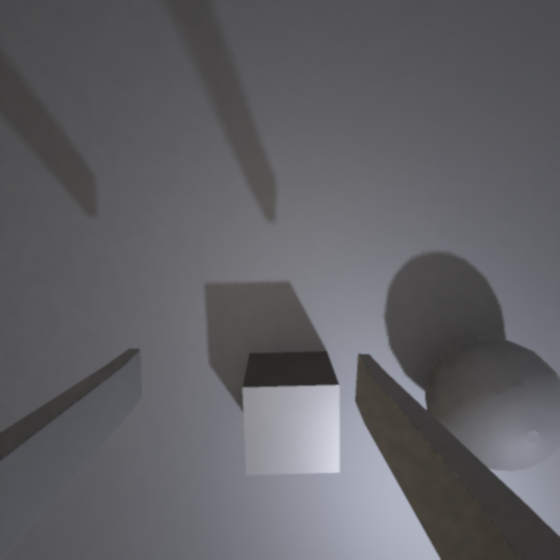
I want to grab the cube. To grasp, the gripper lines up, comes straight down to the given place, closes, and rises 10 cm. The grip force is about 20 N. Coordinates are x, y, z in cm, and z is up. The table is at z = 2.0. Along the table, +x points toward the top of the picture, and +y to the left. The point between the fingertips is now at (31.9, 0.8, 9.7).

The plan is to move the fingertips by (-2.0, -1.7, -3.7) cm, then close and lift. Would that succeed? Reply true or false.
true

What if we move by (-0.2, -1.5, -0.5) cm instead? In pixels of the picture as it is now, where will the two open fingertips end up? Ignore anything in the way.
(181, 374) and (389, 378)

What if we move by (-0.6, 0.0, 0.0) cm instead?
(142, 386) and (355, 390)

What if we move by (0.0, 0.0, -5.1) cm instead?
(173, 335) and (337, 339)

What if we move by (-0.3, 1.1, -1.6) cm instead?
(129, 364) and (324, 369)

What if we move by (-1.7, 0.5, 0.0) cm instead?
(132, 410) and (344, 415)

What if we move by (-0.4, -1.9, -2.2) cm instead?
(196, 361) and (386, 365)

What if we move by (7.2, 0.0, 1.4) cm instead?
(115, 197) and (370, 203)
